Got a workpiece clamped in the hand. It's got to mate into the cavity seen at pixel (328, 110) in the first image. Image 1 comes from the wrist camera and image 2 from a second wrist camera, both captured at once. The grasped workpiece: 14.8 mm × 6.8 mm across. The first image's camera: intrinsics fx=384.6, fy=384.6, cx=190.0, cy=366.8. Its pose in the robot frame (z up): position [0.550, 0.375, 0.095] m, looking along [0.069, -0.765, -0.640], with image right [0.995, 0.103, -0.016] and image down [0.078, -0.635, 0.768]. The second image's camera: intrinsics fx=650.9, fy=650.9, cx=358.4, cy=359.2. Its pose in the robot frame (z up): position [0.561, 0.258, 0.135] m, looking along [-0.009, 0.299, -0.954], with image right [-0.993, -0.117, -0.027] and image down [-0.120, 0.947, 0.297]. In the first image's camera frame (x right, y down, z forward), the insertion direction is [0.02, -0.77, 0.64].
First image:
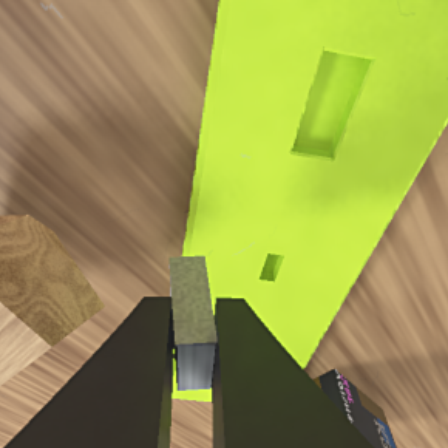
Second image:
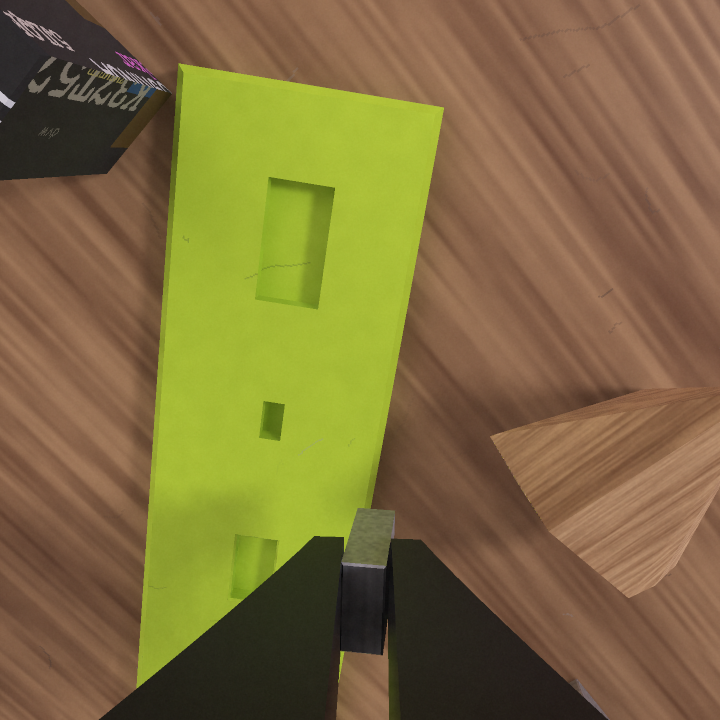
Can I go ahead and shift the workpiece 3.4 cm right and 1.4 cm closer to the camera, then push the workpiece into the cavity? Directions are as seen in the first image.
Not yet. Swing the workpiece's tail end 3° left and 8° closer to the camera, pivoting on its leading end. Twist it 8° clockwise, as seen from its tail end. Then make that move, and push it straight in.
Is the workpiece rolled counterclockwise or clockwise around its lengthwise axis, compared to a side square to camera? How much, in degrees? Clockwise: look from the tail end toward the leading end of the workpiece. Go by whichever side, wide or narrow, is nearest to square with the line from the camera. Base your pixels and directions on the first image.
clockwise, 4°
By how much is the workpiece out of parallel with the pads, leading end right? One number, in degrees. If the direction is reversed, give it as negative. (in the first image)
-5
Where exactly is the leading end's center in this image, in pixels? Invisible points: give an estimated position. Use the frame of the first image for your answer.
x=186, y=283
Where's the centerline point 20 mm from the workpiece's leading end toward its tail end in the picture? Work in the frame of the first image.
x=195, y=365
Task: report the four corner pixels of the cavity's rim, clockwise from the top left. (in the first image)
x=324, y=51, x=372, y=60, x=332, y=159, x=291, y=152
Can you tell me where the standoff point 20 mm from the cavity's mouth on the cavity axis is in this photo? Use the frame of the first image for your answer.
x=355, y=151
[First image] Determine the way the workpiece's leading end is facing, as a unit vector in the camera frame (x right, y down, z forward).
[-0.08, -0.84, 0.54]
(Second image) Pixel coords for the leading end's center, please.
x=375, y=546
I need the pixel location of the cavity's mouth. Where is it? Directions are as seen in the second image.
x=252, y=570
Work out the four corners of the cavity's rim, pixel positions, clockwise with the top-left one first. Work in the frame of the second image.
x=236, y=535, x=277, y=541, x=268, y=604, x=229, y=599
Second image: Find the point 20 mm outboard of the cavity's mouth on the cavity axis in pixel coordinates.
x=234, y=631
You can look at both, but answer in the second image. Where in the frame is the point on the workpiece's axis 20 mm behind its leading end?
x=362, y=607
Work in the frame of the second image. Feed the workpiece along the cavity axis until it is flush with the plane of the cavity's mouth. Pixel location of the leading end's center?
x=375, y=481
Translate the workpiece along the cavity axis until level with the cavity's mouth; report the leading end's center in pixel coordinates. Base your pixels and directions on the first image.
x=189, y=220
